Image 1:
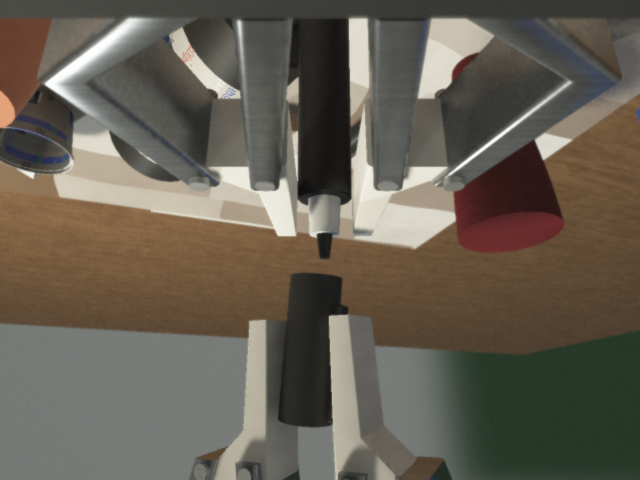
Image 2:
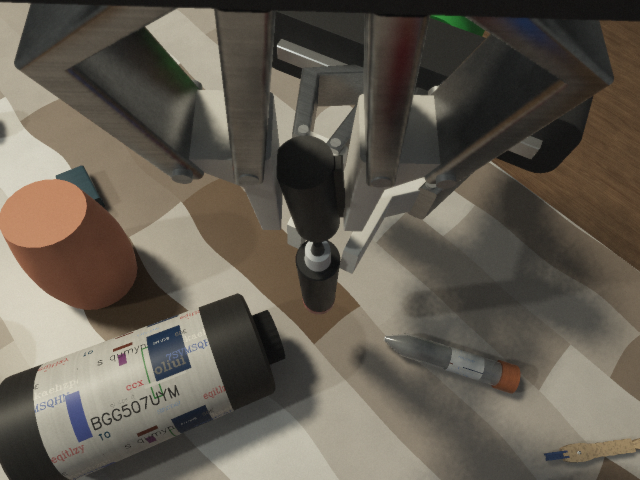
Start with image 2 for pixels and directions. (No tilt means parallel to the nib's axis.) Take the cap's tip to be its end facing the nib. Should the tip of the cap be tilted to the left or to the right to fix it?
The tip should be tilted to the left.

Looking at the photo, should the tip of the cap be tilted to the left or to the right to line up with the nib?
To the left.

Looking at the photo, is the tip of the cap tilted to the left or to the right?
To the right.

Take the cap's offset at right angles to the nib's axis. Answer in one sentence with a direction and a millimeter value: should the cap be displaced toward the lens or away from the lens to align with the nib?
It should be displaced 5.9 mm toward the lens.
